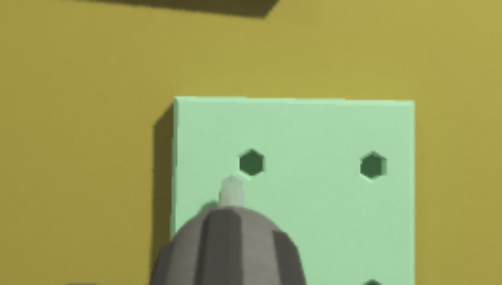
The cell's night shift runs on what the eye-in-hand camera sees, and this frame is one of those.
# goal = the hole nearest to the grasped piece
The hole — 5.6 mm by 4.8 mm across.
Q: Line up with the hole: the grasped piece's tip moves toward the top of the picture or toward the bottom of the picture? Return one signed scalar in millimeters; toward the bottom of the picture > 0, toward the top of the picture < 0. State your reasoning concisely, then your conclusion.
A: Tip at (231, 186), hole at (250, 164)
Gap along the axis ≈ 5.7 mm
Pushed straight in, it lands at (232, 184)
Its miss has a component of 20.3 px toward the bottom of the picture
Scale that way ≈ 4.82 px/mm
Offset = 20.3 / 4.82 = 4.2 mm
Final answer: -4.2
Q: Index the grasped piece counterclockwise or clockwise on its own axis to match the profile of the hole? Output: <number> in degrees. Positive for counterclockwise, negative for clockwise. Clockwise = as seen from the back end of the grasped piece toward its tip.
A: 0
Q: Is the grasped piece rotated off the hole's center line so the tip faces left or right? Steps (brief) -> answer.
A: Tip at (231, 186)
50 mm back along its center line: (230, 242)
If it were straight, that would be at (220, 209)
The difference has a component of 10.4 px right
At about 6.32 px/mm, that's 10.4 / 6.32 = 1.6 mm
Its back end leans asin(1.6 / 50) = 2° that way, so its tip points left
Final answer: Left
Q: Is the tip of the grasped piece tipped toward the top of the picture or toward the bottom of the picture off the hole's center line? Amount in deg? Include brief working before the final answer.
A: Tip at (231, 186)
50 mm back along its center line: (230, 242)
If it were straight, that would be at (220, 209)
The difference has a component of 33.7 px toward the bottom of the picture
At about 6.43 px/mm, that's 33.7 / 6.43 = 5.2 mm
Its back end leans asin(5.2 / 50) = 6° that way, so its tip points toward the top of the picture
Final answer: Up, 6 degrees
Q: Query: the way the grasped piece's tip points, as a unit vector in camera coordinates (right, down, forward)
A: [0.01, 0.00, 1.00]
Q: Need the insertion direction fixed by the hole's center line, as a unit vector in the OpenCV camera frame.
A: [0.04, 0.11, 0.99]
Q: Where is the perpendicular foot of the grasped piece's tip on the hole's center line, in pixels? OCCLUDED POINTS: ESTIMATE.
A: (250, 165)
